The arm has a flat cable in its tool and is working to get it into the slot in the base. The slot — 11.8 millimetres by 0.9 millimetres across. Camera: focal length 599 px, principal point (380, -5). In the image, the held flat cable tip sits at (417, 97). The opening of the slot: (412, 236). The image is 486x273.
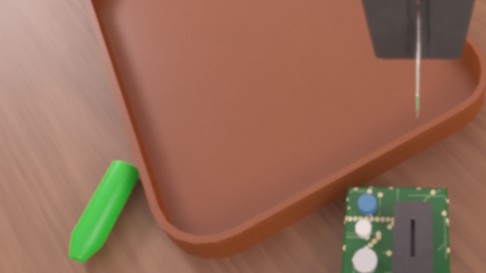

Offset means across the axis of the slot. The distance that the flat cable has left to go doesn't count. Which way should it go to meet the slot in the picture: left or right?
Left
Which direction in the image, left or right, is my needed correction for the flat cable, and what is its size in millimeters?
Left, 1.8 mm
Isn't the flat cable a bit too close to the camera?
No
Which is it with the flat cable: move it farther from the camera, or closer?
Move it closer to the camera, 9.2 mm.
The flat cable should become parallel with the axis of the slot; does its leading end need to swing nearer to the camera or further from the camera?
nearer
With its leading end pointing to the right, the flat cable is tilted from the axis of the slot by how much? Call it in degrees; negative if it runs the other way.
-1
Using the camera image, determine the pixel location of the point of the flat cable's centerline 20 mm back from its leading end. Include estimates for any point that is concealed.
(418, 50)
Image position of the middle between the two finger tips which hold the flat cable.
(418, 54)
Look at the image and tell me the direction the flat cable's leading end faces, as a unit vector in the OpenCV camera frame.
[0.04, 0.65, 0.76]
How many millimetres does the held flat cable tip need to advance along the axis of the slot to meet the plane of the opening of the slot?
65.3 mm
